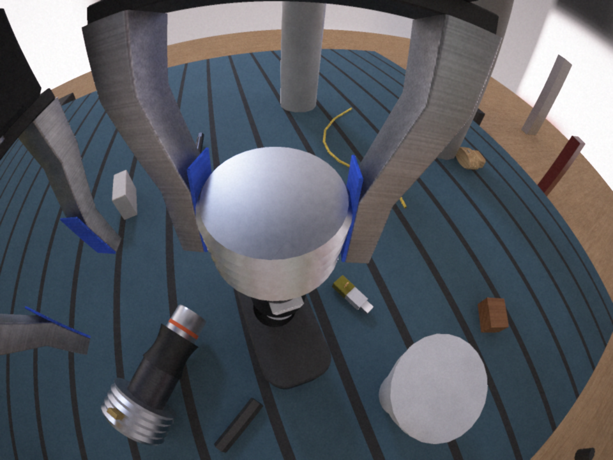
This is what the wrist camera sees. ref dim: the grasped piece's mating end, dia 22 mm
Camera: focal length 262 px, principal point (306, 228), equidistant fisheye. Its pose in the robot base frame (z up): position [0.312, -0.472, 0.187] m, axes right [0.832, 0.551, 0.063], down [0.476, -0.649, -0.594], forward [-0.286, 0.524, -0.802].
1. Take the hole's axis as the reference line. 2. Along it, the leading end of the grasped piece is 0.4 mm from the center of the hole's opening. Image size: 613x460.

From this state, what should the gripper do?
Shift the grasped piece 2.7 mm left and 2.2 mm closer to the camera. Then push it straight in.
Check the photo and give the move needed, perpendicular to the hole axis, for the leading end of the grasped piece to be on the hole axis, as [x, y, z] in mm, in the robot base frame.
[-0.5, -3.4, 0.0]
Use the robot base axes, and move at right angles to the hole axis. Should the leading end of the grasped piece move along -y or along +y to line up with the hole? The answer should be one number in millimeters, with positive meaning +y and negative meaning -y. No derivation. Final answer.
-3.4
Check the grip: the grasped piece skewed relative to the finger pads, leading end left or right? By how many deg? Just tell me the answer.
left, 1°
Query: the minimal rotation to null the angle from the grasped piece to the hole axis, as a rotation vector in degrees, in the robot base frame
[-1, -1, 0]
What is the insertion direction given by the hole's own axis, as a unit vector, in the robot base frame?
[0.00, 0.00, -1.00]
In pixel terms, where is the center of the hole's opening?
(274, 306)
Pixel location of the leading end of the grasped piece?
(278, 302)
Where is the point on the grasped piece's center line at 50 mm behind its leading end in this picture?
(276, 262)
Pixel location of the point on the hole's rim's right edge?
(296, 304)
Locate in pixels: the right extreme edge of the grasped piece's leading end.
(296, 300)
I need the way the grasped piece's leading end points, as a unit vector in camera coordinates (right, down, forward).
[-0.08, 0.57, 0.81]
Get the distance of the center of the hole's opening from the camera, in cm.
15.4 cm
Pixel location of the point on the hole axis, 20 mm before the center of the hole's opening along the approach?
(272, 293)
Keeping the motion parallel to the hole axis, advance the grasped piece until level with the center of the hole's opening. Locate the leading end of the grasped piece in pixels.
(278, 302)
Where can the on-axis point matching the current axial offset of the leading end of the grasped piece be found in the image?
(274, 306)
